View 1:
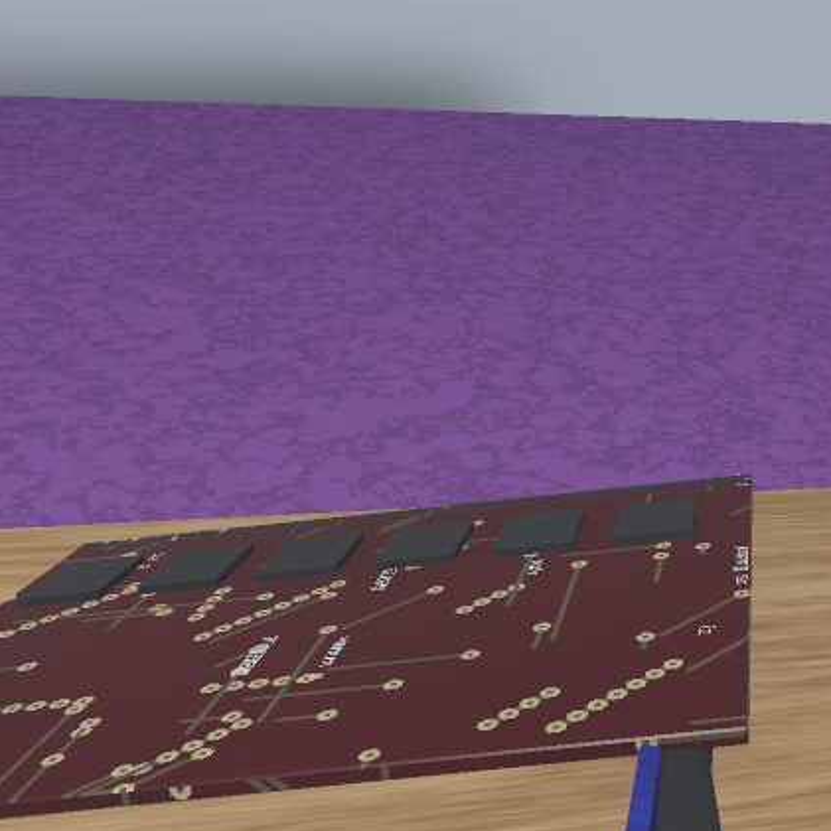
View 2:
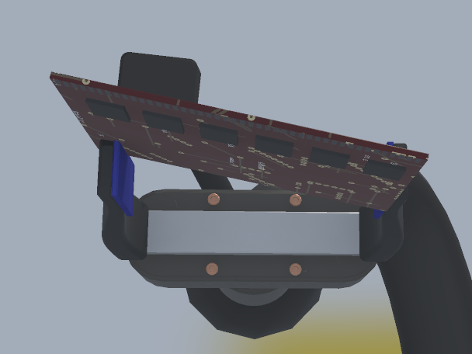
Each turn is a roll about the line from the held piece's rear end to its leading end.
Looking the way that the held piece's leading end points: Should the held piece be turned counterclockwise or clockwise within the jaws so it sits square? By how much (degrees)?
clockwise, 12°
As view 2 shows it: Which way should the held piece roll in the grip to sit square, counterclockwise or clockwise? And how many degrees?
counterclockwise, 12°
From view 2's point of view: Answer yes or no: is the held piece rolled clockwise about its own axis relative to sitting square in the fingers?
yes
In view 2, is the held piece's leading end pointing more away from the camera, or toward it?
toward
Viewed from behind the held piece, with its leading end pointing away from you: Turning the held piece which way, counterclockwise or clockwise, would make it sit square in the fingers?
clockwise
